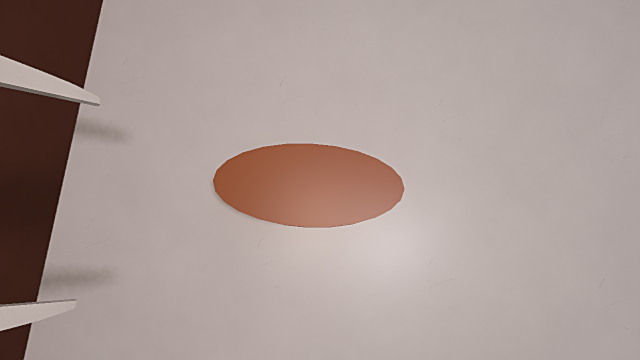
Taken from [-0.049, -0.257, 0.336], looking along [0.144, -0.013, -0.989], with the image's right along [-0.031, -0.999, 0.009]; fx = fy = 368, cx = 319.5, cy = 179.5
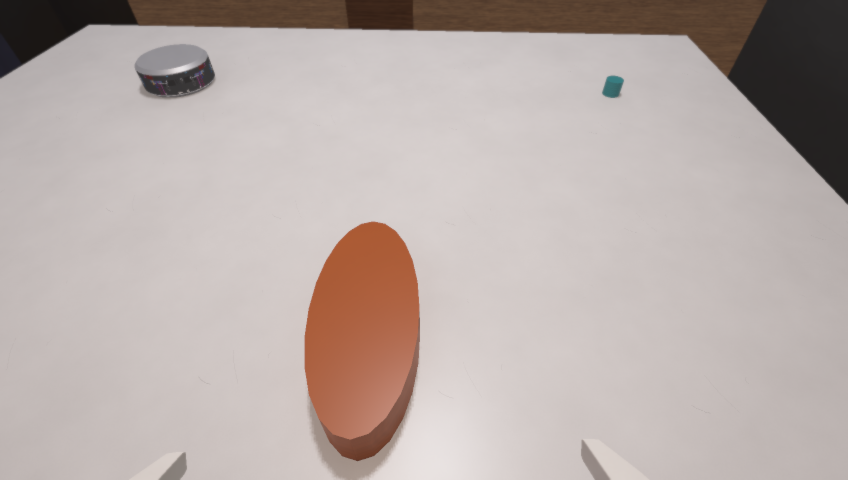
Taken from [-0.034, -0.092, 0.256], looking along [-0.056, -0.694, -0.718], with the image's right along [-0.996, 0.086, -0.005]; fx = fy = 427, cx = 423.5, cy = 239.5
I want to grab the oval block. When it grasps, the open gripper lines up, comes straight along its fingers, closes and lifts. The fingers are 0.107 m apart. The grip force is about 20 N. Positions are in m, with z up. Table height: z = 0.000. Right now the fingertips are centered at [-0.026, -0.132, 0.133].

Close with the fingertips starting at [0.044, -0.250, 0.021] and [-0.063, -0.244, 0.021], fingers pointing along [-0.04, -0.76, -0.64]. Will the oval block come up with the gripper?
Yes.
